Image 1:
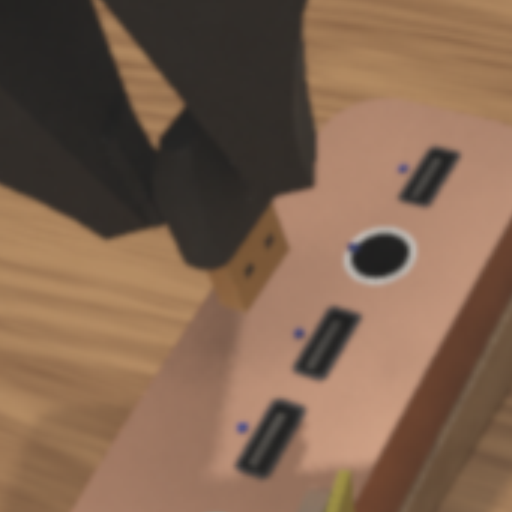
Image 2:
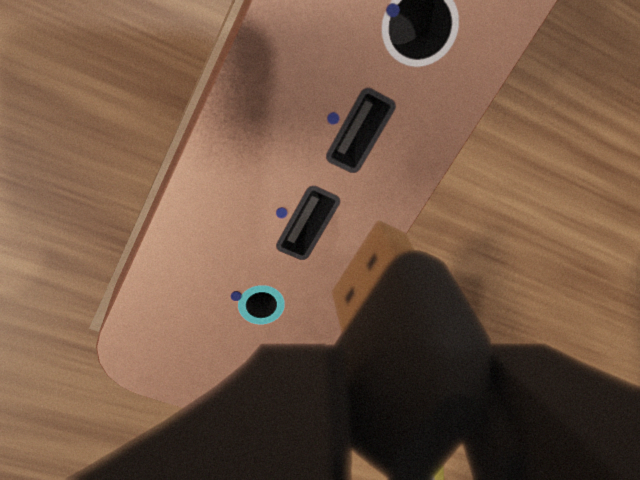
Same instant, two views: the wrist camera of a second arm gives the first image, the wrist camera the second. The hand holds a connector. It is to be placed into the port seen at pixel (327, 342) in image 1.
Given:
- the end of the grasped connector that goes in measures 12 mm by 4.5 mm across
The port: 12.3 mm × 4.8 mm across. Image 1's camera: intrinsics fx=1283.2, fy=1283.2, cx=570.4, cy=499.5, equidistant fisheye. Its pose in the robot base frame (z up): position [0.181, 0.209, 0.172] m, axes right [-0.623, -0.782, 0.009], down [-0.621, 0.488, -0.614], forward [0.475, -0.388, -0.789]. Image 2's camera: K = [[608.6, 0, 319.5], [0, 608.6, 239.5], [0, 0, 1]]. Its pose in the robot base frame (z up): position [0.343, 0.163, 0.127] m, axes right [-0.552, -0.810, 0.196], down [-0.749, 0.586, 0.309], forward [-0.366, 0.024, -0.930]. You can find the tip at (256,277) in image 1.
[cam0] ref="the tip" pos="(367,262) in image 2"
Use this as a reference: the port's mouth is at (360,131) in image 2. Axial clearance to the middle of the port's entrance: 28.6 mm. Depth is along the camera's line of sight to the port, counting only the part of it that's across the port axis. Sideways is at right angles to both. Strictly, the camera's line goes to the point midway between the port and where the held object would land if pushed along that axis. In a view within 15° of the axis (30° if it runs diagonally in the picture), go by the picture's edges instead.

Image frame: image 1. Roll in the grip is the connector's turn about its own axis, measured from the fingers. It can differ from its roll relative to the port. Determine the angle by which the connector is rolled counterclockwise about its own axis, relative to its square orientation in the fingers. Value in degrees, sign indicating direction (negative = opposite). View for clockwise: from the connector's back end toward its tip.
-29
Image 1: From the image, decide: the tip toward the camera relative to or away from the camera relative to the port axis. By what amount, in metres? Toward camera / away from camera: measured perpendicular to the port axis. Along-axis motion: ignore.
Toward, 0.0070 m
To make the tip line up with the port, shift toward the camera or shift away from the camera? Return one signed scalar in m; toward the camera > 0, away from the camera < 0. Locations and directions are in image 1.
-0.0070
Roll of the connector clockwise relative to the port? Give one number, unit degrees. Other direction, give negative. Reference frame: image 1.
+1
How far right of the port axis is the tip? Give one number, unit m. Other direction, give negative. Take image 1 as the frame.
-0.0062
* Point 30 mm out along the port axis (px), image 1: (282,220)
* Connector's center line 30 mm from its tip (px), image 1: (194,125)
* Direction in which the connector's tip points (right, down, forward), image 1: [0.06, 0.47, 0.88]
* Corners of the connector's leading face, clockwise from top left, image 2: (377,218), (406,232), (359,303), (330,291)
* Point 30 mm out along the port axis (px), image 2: (402,205)
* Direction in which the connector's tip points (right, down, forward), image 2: [-0.11, -0.46, 0.88]
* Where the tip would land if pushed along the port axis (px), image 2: (337,180)
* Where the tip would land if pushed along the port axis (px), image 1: (303,390)
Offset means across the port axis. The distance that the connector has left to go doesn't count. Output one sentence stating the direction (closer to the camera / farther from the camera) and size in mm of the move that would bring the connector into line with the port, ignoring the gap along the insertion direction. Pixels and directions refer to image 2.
Move it 6.3 mm closer to the camera.
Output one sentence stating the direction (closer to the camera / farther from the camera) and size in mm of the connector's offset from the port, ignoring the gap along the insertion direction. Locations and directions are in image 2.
The connector is 6.3 mm farther from the camera.
